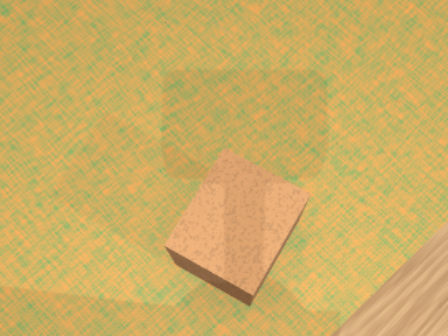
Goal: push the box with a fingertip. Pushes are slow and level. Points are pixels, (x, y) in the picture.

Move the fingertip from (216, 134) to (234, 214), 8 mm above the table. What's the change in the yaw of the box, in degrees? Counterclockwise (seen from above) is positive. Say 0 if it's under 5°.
0
